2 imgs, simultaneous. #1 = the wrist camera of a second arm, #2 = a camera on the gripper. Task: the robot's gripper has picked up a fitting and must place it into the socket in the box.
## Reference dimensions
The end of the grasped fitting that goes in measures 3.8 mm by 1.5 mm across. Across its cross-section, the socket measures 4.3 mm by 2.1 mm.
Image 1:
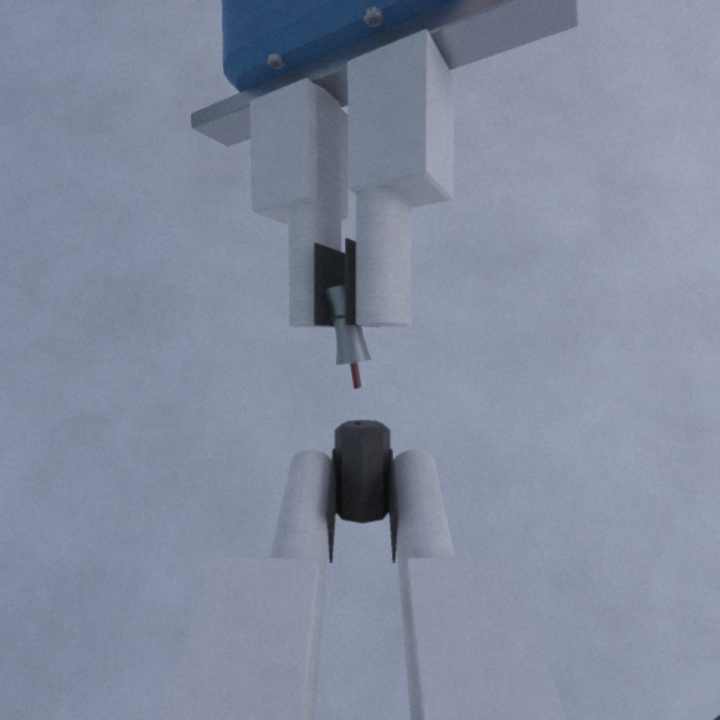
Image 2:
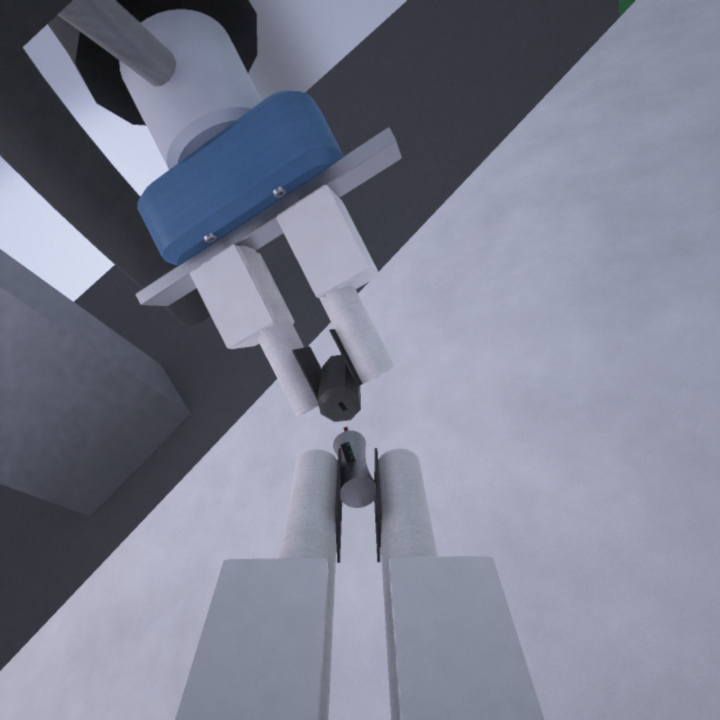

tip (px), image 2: (346,430)
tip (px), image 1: (357,388)
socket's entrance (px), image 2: (342,406)

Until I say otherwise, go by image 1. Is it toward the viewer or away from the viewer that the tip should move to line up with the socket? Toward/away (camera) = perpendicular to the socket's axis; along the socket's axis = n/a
toward

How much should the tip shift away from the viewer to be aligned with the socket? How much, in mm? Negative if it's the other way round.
-3.6
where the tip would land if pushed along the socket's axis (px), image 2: (347,412)
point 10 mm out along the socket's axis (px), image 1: (357,391)
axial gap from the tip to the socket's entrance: 10.7 mm
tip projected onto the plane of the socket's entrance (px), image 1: (357,421)
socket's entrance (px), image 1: (357,423)
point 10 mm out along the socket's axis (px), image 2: (341,422)

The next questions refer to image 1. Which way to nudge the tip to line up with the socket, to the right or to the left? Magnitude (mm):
left, 0.1 mm

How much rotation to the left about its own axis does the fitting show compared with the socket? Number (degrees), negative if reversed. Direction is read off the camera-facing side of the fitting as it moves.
15
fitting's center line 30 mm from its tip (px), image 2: (358,488)

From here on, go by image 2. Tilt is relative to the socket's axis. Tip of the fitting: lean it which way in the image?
Right

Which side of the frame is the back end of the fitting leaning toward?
Right
